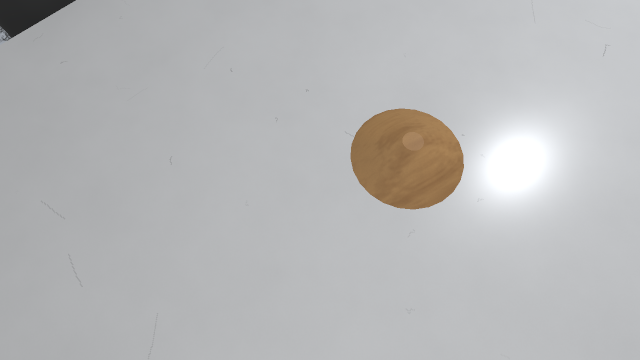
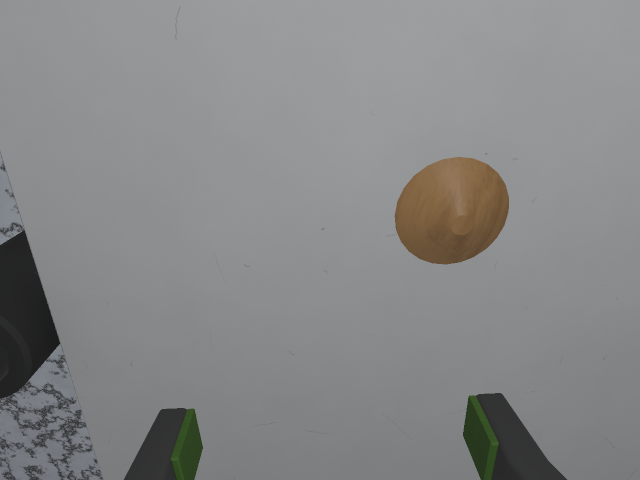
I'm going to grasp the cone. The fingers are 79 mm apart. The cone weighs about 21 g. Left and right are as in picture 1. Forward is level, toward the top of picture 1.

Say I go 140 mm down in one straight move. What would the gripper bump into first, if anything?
Nothing
